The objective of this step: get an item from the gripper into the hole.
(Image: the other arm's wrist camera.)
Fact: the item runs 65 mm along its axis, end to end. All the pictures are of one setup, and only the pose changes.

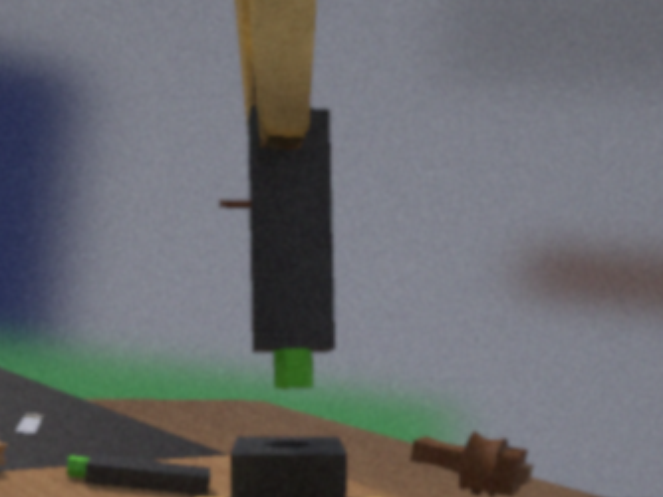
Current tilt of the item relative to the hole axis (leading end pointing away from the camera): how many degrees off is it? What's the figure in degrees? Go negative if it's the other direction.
-8
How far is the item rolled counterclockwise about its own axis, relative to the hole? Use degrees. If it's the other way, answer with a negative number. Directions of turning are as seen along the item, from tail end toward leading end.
8
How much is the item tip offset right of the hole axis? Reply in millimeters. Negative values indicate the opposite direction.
1
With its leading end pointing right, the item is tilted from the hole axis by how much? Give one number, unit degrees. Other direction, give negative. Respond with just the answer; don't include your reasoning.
1
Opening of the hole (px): (288, 444)

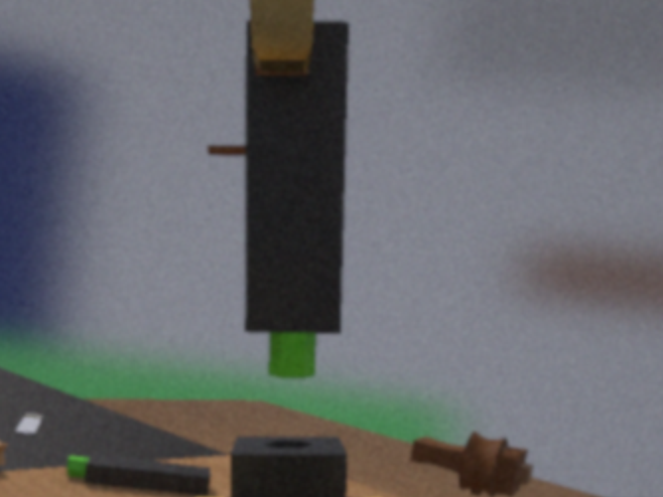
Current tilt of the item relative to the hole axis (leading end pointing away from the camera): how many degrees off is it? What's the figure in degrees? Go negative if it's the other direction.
2
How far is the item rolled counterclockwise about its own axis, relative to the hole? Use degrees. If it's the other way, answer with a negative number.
0
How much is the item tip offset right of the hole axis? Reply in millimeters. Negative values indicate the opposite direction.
1
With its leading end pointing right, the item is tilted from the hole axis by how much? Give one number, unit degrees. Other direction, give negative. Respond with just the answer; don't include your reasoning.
-1
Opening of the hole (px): (288, 444)

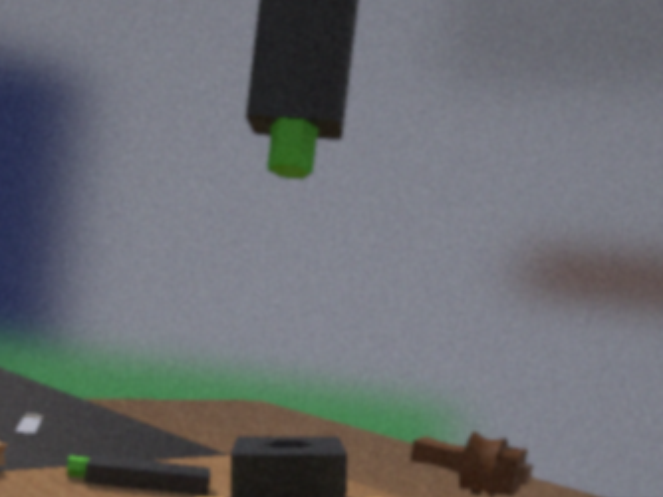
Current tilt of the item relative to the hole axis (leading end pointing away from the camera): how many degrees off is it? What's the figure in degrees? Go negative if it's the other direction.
-5
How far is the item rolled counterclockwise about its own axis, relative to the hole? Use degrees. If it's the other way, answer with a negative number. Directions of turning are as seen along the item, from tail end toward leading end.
-9
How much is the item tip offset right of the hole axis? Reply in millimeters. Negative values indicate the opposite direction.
0
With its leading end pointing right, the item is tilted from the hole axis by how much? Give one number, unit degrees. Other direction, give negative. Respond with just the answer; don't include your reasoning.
-7
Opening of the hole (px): (288, 444)

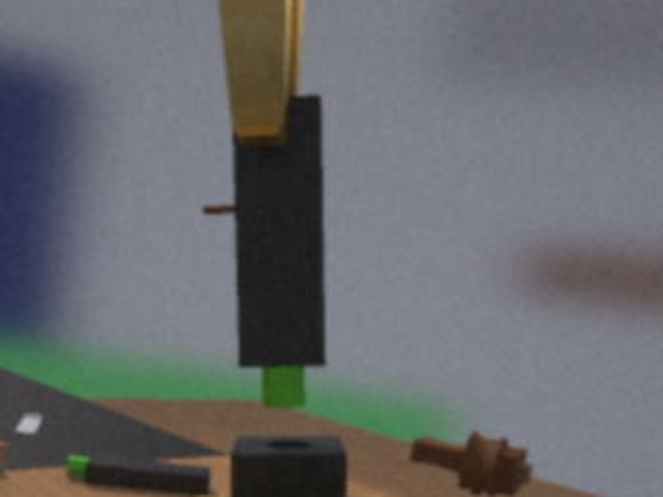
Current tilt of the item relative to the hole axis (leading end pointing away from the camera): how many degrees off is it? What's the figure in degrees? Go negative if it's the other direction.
-2
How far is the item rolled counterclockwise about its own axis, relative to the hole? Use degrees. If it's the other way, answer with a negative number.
-5
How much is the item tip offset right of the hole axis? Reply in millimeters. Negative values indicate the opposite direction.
-1
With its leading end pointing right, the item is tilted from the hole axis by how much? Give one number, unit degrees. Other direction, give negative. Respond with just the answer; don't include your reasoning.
1
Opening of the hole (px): (288, 444)

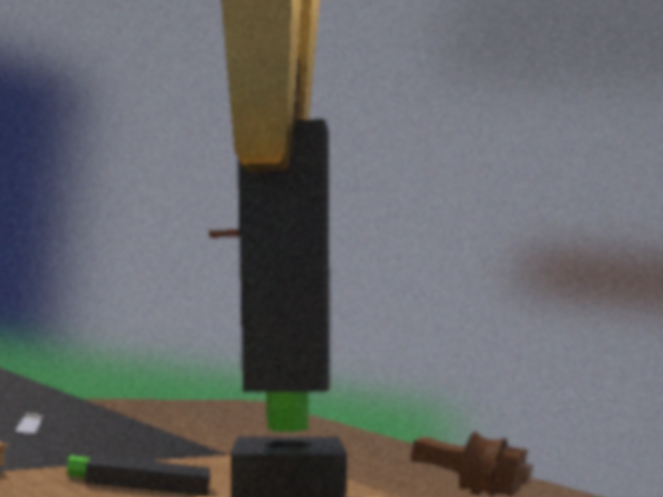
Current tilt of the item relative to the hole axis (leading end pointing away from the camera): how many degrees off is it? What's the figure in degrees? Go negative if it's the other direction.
0
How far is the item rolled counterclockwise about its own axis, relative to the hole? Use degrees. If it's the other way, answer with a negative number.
-9
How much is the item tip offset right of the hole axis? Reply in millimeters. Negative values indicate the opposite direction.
0
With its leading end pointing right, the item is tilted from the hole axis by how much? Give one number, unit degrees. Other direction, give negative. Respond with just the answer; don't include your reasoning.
1
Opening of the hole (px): (288, 444)

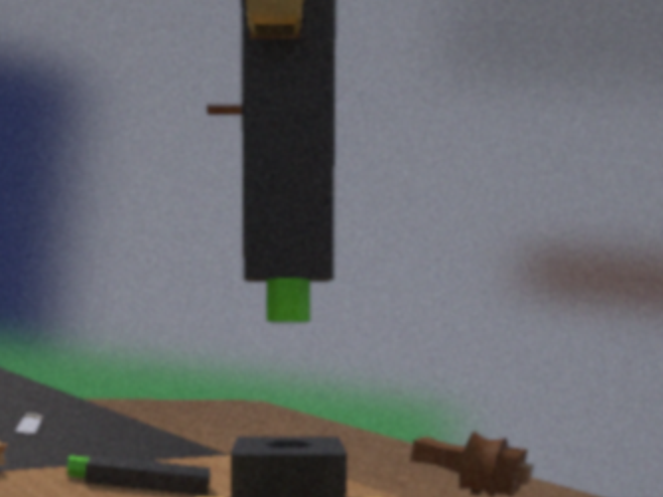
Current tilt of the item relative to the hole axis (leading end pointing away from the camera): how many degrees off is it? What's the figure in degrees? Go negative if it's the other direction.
0
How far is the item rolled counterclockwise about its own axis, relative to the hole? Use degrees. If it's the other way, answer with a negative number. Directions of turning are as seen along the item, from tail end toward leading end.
0
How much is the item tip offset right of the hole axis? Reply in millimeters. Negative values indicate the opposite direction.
0
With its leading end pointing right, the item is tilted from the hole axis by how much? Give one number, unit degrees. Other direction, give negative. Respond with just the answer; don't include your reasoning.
0
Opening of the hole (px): (288, 444)

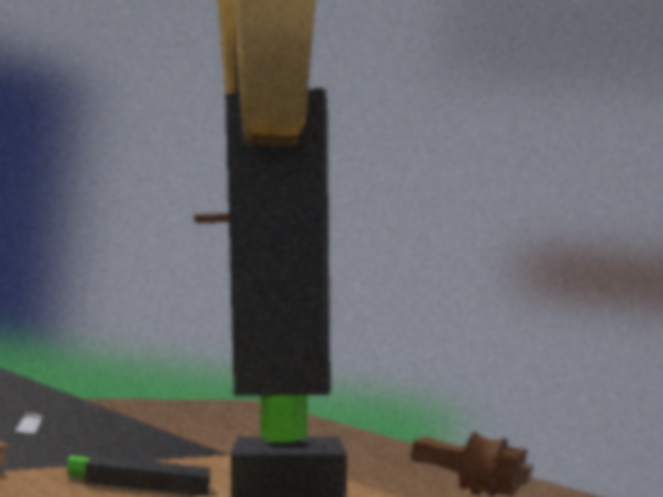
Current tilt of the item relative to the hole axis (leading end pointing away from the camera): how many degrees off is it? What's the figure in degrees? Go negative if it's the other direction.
0
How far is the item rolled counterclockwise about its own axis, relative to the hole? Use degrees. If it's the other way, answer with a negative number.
-7
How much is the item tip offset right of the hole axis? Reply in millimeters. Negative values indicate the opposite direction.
-1
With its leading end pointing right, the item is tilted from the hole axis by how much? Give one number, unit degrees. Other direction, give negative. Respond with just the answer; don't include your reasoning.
1
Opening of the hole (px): (288, 444)

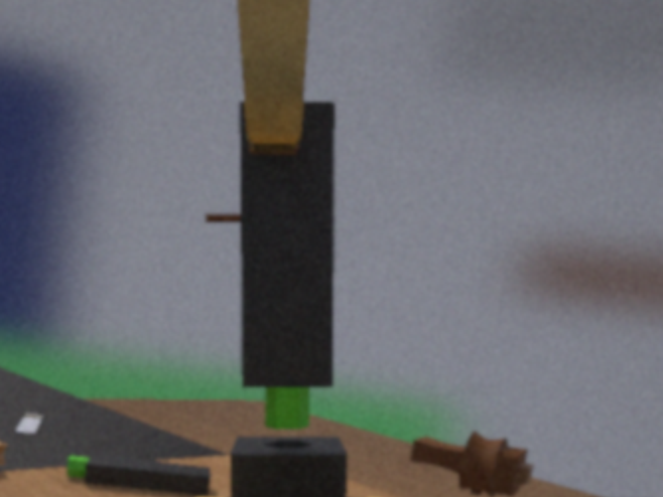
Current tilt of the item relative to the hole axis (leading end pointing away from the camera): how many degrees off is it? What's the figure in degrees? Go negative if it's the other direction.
0
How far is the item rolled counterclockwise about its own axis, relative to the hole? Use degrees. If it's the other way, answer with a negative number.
1
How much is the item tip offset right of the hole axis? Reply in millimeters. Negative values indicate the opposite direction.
0
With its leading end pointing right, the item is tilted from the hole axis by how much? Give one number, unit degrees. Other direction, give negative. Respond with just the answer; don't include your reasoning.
0
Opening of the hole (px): (288, 444)
